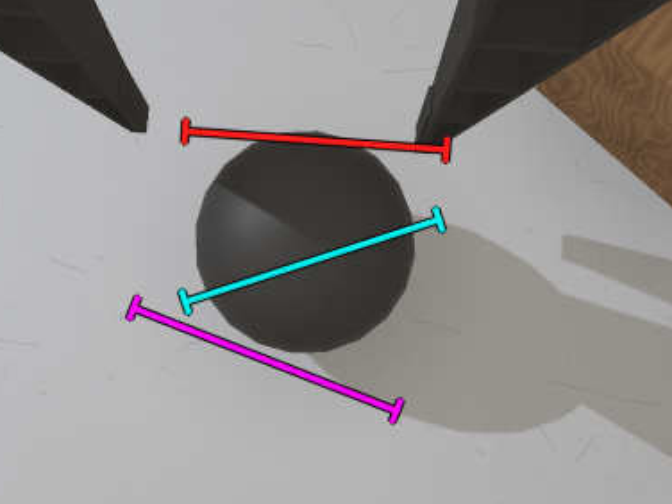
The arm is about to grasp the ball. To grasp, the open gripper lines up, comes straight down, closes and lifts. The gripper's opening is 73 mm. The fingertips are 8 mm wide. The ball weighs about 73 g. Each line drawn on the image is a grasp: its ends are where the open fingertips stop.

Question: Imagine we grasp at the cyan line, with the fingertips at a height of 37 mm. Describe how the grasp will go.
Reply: It's held firmly, and lifts cleanly.
